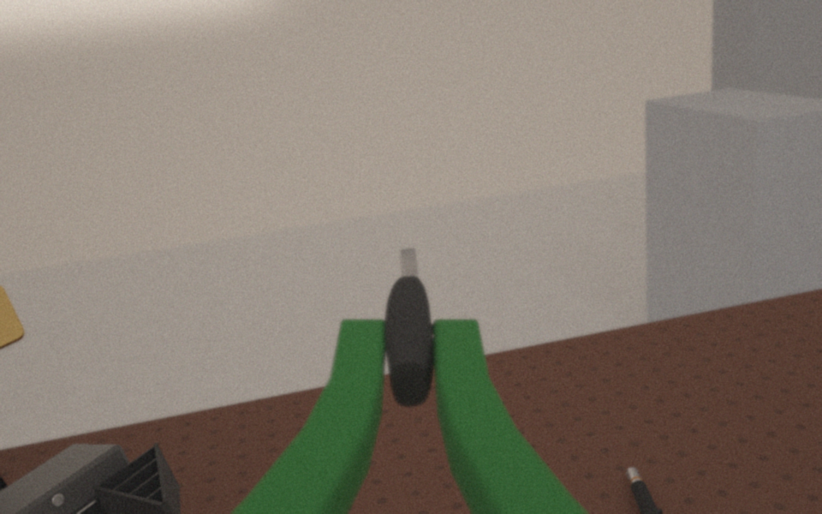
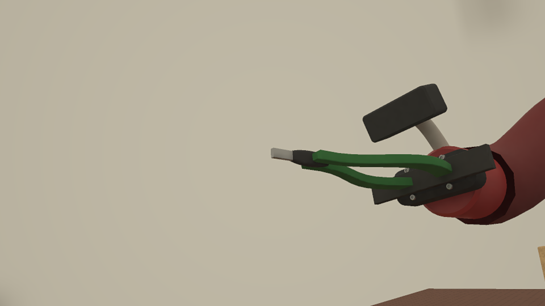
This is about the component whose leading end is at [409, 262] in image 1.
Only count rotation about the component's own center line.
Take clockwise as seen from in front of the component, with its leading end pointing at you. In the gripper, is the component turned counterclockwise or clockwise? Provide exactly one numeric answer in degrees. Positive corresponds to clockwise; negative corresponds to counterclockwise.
6
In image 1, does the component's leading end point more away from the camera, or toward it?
away
